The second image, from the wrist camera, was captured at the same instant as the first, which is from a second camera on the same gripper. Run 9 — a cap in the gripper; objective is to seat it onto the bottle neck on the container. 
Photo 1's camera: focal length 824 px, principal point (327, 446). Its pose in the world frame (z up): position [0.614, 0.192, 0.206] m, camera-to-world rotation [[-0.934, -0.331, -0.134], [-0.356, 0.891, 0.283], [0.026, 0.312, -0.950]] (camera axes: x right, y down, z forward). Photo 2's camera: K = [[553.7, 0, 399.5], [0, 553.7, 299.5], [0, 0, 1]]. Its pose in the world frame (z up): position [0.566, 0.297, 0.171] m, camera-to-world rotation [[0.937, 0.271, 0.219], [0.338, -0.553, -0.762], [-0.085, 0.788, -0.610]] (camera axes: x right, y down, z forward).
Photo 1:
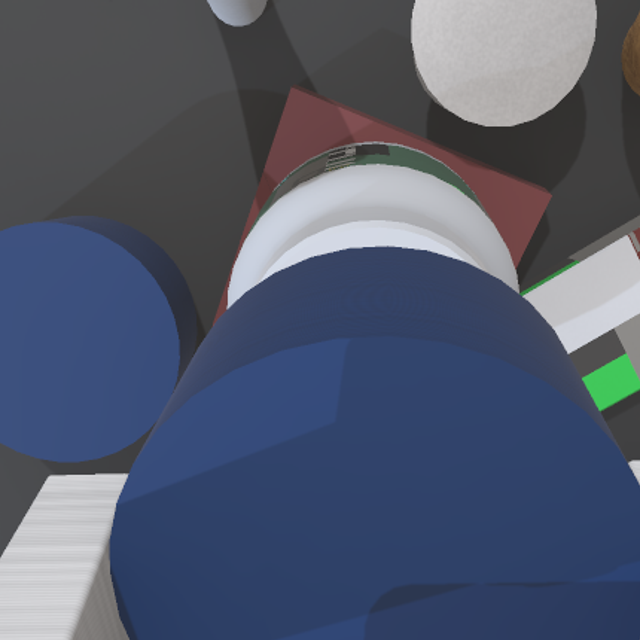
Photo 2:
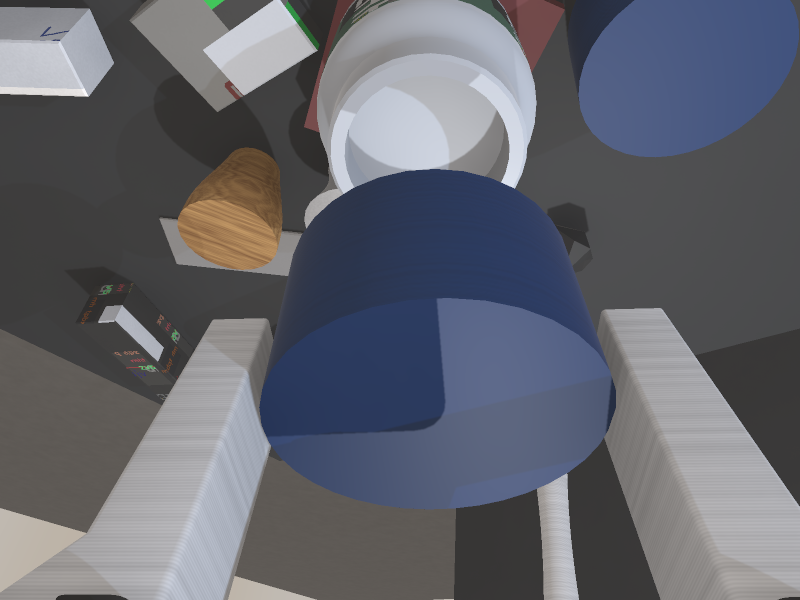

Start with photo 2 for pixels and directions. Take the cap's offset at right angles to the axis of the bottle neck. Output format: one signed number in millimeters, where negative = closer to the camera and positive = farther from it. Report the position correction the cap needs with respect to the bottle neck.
-4.7
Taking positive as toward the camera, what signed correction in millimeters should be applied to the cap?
+4.7 mm
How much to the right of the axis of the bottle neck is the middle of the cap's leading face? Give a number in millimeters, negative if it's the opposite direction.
-0.2
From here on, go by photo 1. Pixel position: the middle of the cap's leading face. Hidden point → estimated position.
(378, 447)
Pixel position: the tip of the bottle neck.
(373, 358)
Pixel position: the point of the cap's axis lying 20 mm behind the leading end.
(377, 533)
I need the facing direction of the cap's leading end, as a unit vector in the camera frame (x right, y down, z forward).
[0.06, -0.46, 0.88]
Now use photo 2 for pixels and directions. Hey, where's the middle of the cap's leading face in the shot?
(428, 290)
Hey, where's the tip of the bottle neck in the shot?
(426, 158)
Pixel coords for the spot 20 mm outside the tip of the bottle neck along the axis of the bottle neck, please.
(427, 204)
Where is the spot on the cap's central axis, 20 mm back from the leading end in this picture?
(433, 373)
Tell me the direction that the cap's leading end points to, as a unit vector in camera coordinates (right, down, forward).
[0.00, -0.68, 0.73]
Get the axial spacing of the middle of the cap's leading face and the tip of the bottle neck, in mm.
42.5
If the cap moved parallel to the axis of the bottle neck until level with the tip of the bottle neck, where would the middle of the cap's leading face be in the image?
(426, 175)
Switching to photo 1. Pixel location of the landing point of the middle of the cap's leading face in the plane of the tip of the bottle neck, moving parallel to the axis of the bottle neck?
(374, 333)
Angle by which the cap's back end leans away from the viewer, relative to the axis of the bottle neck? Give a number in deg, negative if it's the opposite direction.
-0.2
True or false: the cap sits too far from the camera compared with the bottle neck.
False
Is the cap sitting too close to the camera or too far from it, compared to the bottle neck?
Too close
